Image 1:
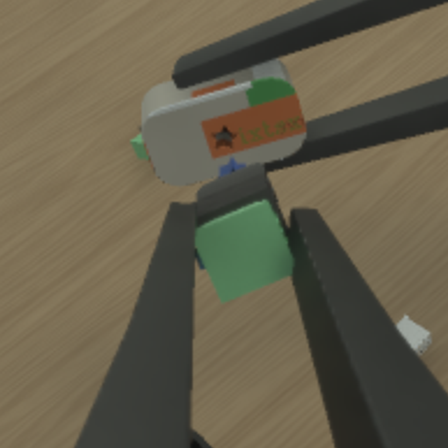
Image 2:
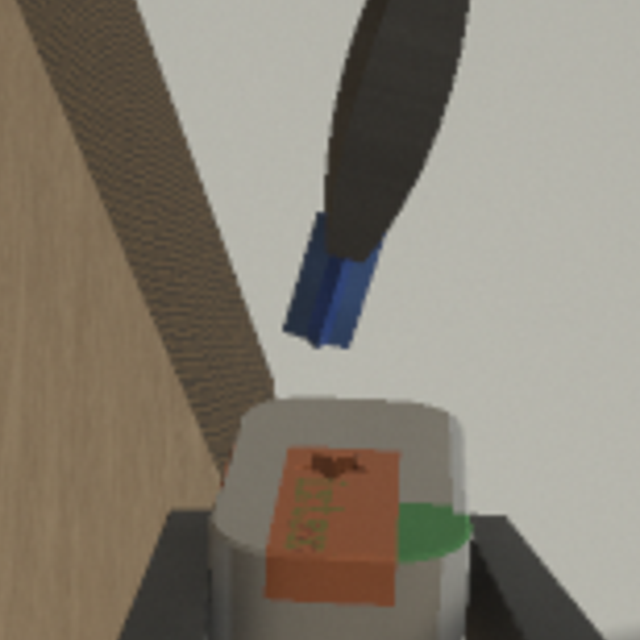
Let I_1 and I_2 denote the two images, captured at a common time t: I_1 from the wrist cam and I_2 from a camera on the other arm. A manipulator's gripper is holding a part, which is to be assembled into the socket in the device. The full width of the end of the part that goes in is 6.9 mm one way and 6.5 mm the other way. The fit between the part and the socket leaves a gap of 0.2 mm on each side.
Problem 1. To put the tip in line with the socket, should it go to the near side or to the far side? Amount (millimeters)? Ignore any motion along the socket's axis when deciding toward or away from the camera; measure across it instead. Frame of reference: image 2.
0 mm
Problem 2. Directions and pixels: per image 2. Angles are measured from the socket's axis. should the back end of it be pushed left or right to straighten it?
left
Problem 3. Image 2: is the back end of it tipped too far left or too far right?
right
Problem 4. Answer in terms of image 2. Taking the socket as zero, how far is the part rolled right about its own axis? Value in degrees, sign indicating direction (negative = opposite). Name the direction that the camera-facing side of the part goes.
7
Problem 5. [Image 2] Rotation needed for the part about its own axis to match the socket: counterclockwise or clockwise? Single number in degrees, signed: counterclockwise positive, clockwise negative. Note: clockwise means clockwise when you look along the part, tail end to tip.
-7
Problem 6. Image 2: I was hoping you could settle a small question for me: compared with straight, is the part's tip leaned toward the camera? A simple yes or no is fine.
No
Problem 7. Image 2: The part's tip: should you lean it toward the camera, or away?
toward
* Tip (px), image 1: (232, 169)
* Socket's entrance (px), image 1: (224, 138)
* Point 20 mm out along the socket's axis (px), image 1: (231, 175)
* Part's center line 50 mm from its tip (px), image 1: (241, 231)
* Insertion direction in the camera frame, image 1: [-0.08, -0.47, 0.88]
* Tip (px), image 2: (314, 337)
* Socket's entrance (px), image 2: (332, 464)
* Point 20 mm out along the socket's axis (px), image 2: (338, 271)
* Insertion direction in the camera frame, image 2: [-0.02, 0.93, 0.37]
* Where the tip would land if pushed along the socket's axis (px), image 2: (311, 465)
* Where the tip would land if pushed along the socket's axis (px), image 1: (228, 145)
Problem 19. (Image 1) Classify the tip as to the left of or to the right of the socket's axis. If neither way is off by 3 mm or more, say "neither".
neither
